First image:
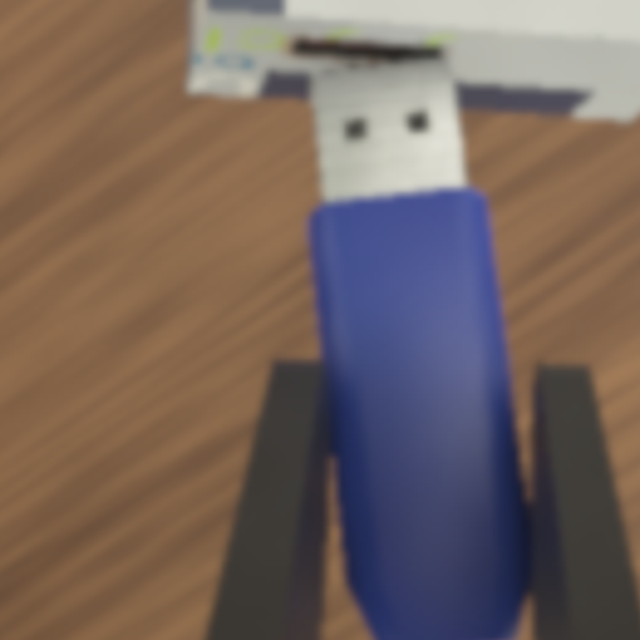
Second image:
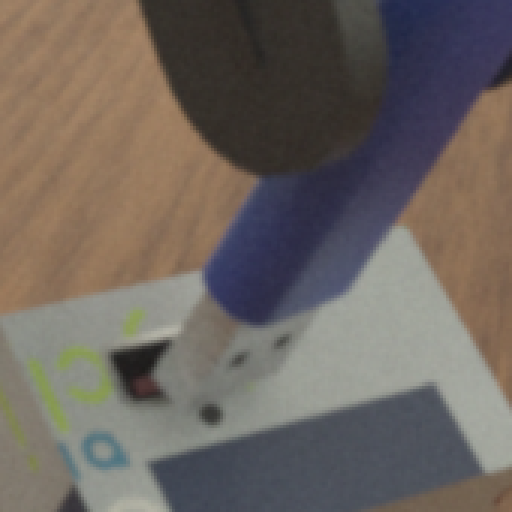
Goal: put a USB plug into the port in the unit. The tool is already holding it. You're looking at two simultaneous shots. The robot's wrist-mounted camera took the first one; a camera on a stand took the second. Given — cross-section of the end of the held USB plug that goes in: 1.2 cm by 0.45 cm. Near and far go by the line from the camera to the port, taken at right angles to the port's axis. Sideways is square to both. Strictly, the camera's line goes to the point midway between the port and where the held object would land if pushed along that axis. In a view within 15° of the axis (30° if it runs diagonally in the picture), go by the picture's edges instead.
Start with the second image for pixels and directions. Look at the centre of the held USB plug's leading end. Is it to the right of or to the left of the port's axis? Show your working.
Tip at (215, 374), port at (182, 362)
Gap along the axis ≈ 1.1 mm
Pushed straight in, it lands at (210, 381)
Its miss has a component of 34.2 px to the right
Scale that way ≈ 11.88 px/mm
Offset = 34.2 / 11.88 = 2.9 mm
=> Right

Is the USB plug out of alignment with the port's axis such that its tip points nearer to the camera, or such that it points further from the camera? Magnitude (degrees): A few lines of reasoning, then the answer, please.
If it were straight, the USB plug would be seen about 39° from end-on
It's seen about 48° from end-on
Its back end leans 48 - 39 = 9° further from the camera, so its tip points nearer to the camera
=> Nearer, 9 deg

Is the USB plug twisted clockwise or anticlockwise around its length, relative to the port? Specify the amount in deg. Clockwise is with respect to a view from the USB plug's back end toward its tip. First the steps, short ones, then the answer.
Across its tip, its midline runs from (199, 355) to (231, 394)
Matched to the port, that would run from (202, 354) to (228, 395)
So it's rolled about 11° anticlockwise
=> Anticlockwise, 11 deg
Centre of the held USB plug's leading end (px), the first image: (380, 71)
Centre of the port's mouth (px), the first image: (366, 50)
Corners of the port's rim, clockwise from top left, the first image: (295, 37), (445, 47), (433, 63), (288, 54)
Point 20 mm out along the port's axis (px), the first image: (360, 285)
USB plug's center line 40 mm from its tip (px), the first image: (436, 543)
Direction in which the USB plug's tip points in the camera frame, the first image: [-0.12, -0.94, 0.31]
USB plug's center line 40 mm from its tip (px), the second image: (433, 37)
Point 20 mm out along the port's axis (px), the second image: (271, 226)
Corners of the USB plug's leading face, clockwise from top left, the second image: (149, 376), (247, 335), (279, 373), (182, 416)
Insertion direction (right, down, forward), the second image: [-0.41, 0.61, 0.68]
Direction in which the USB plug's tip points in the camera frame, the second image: [-0.45, 0.70, 0.55]
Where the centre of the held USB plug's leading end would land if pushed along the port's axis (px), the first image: (380, 59)
